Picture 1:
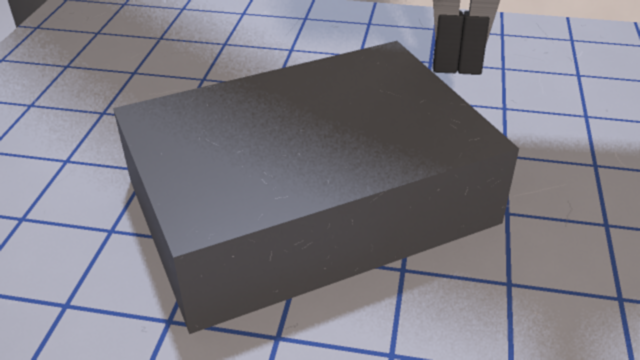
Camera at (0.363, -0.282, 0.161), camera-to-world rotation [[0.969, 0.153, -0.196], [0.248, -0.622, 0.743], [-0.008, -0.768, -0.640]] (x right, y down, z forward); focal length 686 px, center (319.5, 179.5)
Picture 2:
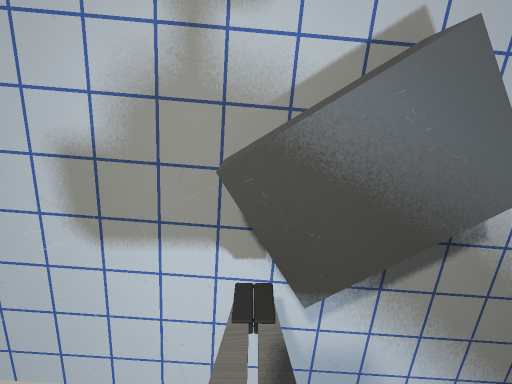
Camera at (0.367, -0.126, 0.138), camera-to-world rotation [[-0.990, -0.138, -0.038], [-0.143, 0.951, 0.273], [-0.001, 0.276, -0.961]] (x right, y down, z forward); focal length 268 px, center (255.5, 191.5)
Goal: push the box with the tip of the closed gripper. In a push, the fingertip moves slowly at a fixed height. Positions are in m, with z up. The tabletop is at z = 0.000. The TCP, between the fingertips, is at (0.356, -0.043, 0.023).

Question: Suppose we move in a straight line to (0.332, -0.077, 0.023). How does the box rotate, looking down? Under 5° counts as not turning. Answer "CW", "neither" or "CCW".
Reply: neither

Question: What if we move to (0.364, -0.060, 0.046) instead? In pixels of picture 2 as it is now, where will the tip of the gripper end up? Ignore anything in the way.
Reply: (241, 286)

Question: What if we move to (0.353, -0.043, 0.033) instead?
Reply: (259, 303)
